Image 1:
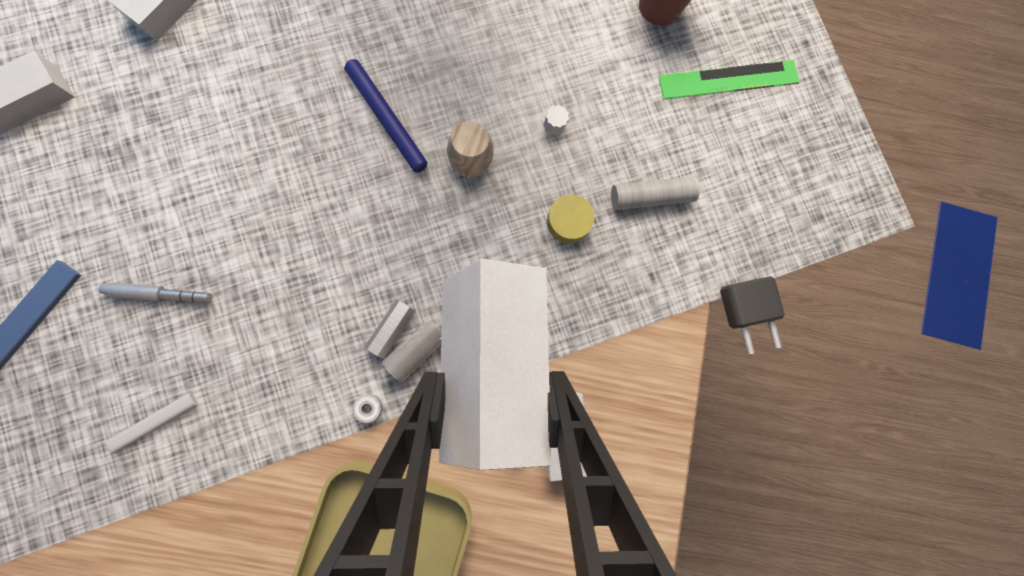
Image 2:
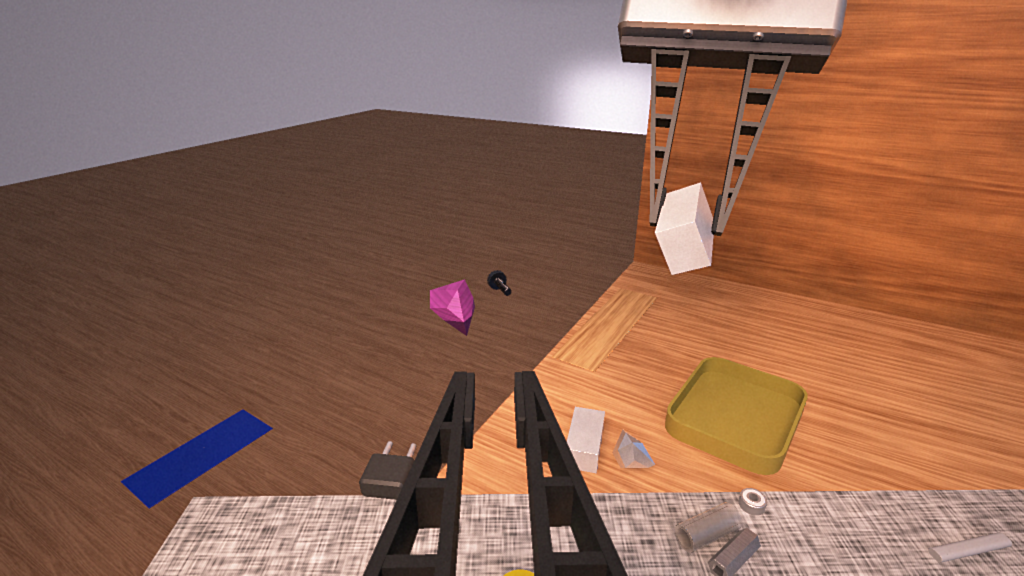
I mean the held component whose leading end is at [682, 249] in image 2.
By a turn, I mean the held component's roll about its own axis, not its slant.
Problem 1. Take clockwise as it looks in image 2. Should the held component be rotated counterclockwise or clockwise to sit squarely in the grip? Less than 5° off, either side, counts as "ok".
clockwise

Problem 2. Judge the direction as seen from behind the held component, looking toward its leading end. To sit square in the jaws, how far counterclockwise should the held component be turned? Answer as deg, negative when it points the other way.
28

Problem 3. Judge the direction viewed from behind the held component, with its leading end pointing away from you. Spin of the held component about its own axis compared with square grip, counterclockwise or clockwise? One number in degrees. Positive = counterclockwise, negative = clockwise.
-28

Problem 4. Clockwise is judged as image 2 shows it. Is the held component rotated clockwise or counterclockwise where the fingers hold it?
counterclockwise
